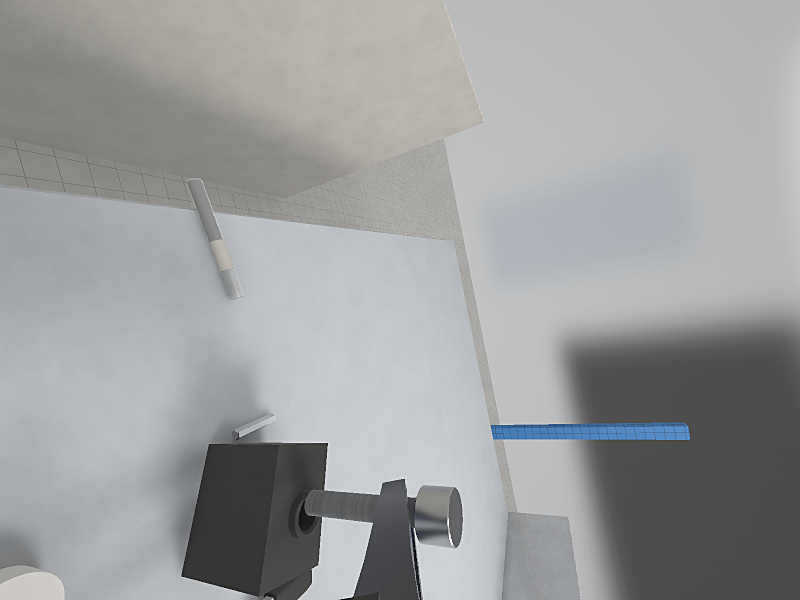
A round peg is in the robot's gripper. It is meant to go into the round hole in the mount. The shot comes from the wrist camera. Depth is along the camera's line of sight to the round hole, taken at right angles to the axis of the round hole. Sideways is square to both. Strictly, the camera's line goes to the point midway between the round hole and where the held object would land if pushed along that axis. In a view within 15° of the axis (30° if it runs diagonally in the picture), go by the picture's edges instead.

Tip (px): (310,502)
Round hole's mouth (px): (309,514)
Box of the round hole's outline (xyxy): [300, 498, 318, 531]
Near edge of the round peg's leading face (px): (304,501)
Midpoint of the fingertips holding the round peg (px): (398,502)
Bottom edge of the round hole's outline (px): (306,531)
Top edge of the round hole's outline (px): (313,498)
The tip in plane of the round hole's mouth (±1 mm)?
Yes
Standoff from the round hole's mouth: 0.1 mm
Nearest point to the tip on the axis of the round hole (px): (309,514)
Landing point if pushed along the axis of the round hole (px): (310,502)
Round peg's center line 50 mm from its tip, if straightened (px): (386,509)
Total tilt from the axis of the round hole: 0°
